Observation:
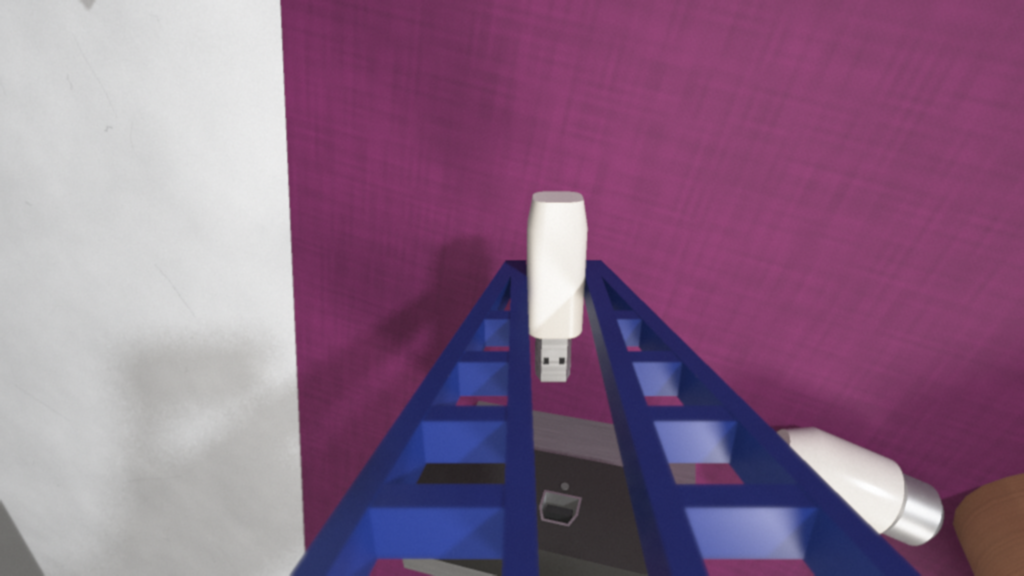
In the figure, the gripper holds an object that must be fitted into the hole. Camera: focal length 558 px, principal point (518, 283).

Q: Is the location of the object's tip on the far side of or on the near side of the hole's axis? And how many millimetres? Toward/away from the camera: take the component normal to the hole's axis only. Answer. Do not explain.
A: Far side, 11 mm

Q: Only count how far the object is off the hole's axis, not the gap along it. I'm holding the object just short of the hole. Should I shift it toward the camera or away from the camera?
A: I should shift it toward the camera.
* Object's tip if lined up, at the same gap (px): (559, 405)
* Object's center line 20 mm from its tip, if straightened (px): (552, 299)
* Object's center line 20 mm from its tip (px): (554, 295)
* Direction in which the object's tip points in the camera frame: [0.00, 0.91, 0.42]

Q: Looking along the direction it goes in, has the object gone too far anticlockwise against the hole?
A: Yes
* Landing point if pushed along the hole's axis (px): (552, 472)

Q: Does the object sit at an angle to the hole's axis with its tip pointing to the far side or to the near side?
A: Near side

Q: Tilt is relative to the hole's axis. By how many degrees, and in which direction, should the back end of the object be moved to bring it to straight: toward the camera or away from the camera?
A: 5°, toward the camera
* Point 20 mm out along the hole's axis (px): (559, 448)

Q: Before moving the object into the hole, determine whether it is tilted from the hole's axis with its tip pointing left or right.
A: Left

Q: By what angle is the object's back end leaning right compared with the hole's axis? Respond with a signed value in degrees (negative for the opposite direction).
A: +2
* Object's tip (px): (552, 373)
